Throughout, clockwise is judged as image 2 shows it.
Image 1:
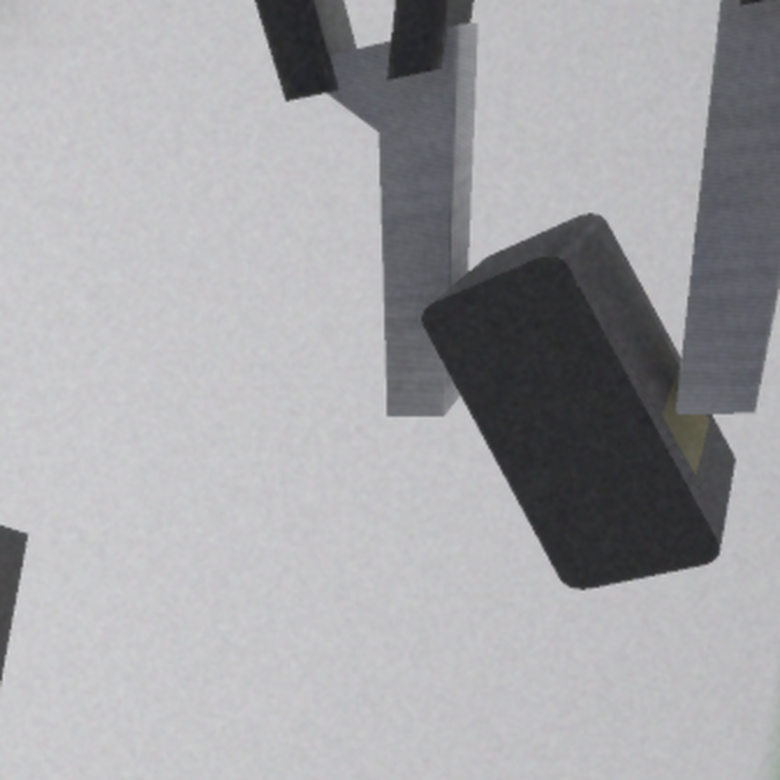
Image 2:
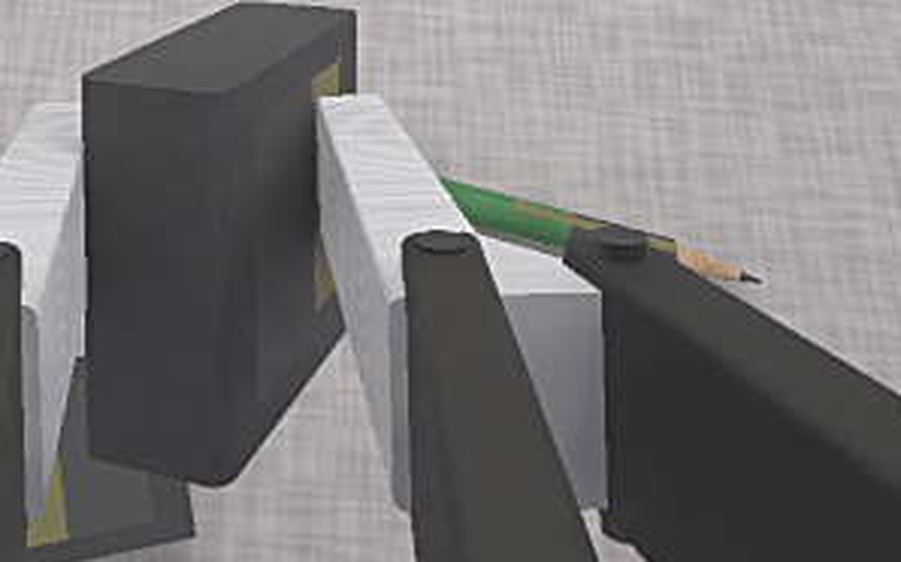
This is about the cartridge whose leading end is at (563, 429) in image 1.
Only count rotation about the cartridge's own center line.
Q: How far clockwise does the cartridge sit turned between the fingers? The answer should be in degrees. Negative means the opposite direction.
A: +24
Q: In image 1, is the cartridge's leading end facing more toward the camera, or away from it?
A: Toward
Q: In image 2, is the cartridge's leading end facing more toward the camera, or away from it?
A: Away
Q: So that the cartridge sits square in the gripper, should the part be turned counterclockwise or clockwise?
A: Counterclockwise
